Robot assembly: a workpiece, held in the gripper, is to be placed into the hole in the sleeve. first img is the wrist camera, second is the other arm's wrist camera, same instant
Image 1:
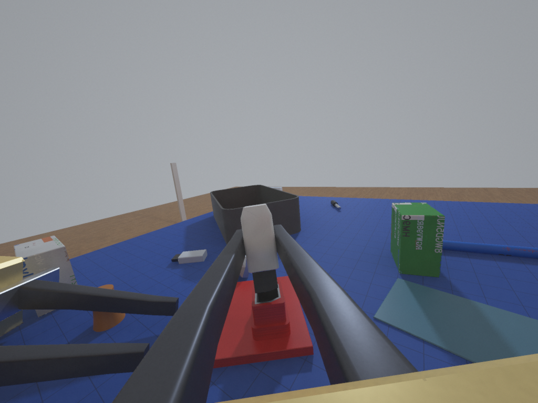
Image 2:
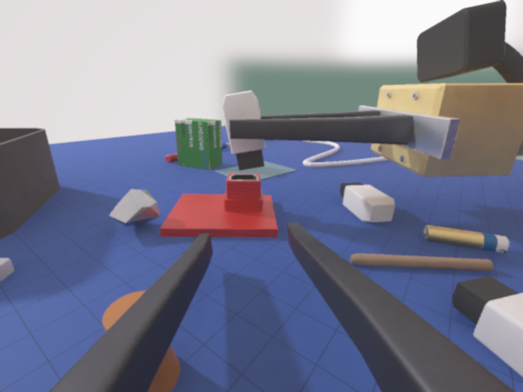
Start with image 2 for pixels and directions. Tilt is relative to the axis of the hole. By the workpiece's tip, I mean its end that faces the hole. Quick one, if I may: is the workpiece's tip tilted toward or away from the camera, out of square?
Away
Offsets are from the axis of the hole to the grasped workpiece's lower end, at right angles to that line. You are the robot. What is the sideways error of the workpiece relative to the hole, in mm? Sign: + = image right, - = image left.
+6 mm
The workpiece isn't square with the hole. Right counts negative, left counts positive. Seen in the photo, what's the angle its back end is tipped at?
11°
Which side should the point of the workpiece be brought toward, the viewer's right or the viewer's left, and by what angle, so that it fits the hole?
The viewer's left, 11°
